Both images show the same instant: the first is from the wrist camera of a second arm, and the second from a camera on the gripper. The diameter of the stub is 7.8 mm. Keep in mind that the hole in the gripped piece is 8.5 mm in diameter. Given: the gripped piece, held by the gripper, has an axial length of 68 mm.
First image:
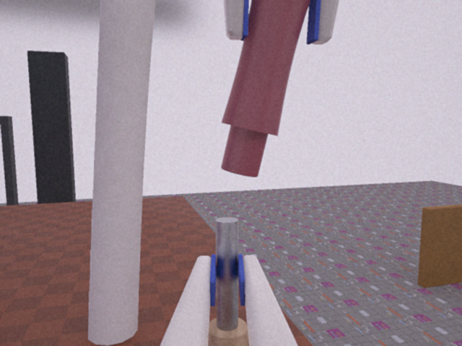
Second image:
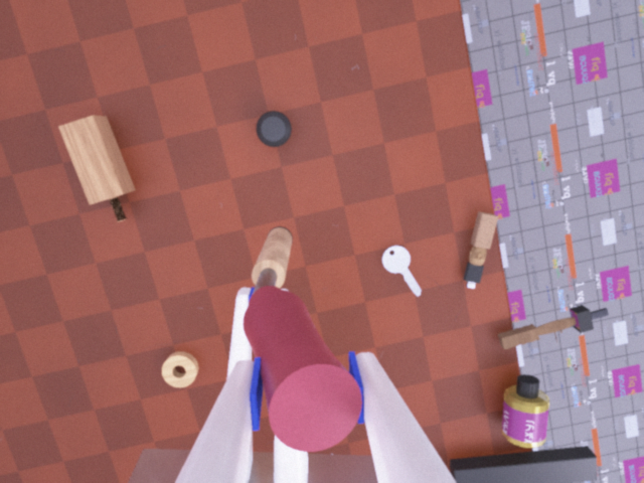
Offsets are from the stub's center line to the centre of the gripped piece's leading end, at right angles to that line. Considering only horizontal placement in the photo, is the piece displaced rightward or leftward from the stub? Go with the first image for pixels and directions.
It's displaced rightward.

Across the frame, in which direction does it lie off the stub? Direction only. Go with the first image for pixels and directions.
right

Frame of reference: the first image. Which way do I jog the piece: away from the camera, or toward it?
toward

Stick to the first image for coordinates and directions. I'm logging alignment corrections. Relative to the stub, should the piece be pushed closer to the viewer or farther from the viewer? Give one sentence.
It should be pushed closer to the viewer.

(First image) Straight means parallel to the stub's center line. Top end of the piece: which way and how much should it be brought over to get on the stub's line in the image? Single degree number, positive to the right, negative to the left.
-13°

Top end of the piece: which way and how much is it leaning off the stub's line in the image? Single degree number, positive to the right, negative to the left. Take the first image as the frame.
13°

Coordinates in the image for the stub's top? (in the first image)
(226, 219)

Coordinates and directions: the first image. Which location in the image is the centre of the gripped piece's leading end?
(239, 172)

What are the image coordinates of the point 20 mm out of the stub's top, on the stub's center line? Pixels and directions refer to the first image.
(226, 162)

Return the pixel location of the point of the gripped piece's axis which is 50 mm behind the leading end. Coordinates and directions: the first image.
(272, 31)

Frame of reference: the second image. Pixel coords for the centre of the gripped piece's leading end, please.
(268, 304)

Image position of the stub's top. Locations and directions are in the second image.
(259, 304)

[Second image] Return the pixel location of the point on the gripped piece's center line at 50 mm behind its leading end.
(299, 371)

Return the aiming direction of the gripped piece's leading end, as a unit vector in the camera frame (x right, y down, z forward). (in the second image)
[-0.25, -0.21, 0.95]

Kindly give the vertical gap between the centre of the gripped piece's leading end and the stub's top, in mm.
16.0 mm

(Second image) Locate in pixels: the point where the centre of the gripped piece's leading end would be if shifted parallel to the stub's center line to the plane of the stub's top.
(272, 290)

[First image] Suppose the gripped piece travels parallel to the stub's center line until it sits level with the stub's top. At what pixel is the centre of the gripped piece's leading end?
(239, 216)
